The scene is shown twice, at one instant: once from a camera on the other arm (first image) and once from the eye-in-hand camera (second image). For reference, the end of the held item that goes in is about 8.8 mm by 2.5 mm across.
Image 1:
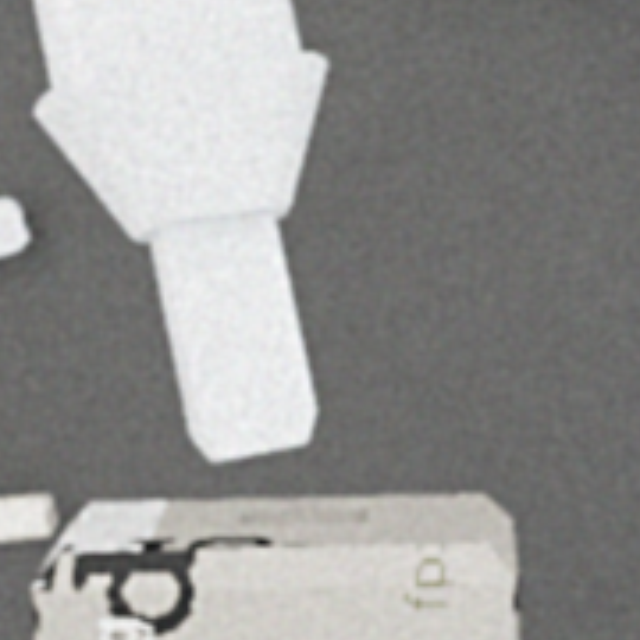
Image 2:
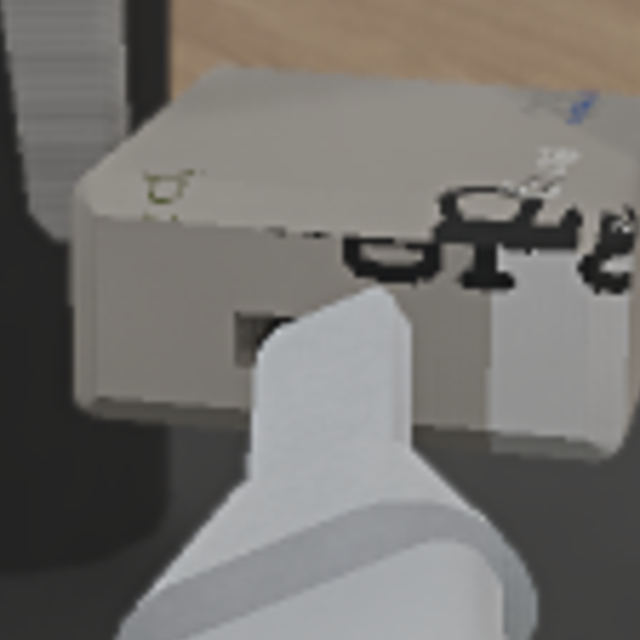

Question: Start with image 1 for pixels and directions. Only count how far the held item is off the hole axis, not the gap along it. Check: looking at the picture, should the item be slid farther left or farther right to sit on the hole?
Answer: Farther right

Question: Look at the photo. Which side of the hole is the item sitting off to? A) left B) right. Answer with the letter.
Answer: A

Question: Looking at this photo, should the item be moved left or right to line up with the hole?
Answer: It should be moved right.

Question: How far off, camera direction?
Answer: 3.6 mm too close to the camera.

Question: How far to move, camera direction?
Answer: 3.6 mm away from the camera.

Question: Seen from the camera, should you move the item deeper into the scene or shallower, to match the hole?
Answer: Deeper

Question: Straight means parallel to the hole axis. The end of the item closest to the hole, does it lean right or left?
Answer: It leans right.

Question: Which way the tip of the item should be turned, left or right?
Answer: It should be turned to the left.

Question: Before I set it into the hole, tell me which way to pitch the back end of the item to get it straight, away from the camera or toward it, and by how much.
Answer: Toward the camera by 19.2°

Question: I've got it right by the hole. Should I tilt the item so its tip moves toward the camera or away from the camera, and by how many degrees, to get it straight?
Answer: Tip away from the camera, 19.2°
